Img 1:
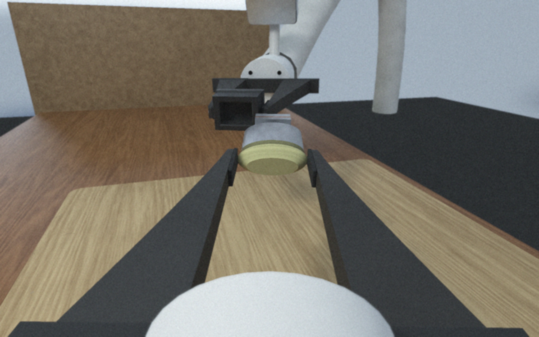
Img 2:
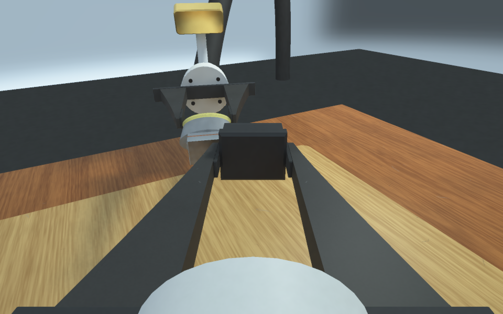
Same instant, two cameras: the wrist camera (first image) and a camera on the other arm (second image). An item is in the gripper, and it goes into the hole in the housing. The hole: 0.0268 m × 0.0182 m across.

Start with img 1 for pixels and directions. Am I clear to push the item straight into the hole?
Not yet. Swing the item's back end 9 degrees left, pivoting on its tip. Shift the item 30.6 mm left and 6.7 mm toward the top of the picture. Then slide it straight in.
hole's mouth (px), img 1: [235, 113]
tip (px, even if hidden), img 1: [272, 124]
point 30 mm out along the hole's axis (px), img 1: [224, 124]
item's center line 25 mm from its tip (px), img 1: [272, 135]
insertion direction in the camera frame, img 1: [0.16, -0.40, 0.90]
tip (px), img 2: [208, 151]
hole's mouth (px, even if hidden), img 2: [252, 143]
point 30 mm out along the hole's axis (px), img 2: [252, 128]
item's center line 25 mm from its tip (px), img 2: [207, 139]
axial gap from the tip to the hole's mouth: 2.2 mm
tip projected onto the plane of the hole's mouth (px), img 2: [207, 153]
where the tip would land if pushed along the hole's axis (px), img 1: [273, 123]
